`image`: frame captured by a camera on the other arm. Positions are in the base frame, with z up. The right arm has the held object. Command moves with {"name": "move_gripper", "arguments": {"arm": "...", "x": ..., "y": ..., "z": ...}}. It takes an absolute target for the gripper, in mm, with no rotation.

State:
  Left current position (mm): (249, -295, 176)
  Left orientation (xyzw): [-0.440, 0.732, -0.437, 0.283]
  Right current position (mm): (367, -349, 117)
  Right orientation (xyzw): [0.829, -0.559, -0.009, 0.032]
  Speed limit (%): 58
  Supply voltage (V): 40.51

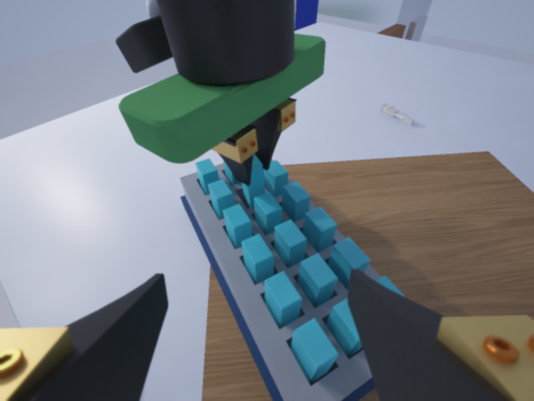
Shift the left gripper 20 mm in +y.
{"name": "move_gripper", "arguments": {"arm": "left", "x": 249, "y": -275, "z": 176}}
